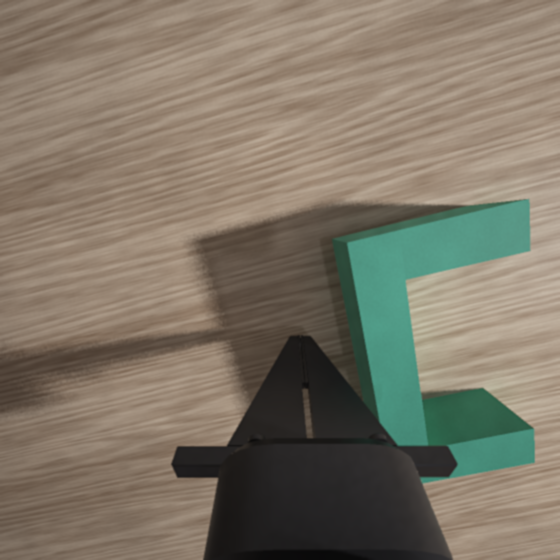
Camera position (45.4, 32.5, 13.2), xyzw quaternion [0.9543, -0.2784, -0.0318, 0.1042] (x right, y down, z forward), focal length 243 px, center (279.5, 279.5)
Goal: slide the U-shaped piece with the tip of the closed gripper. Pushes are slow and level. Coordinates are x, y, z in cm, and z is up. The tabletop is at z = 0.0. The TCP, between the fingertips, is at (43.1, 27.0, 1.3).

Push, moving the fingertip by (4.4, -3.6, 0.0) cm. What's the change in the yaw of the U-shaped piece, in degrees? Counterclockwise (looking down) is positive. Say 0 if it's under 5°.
0

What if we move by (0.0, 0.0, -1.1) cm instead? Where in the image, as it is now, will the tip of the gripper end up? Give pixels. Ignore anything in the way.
(298, 329)

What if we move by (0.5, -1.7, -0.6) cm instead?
(322, 351)
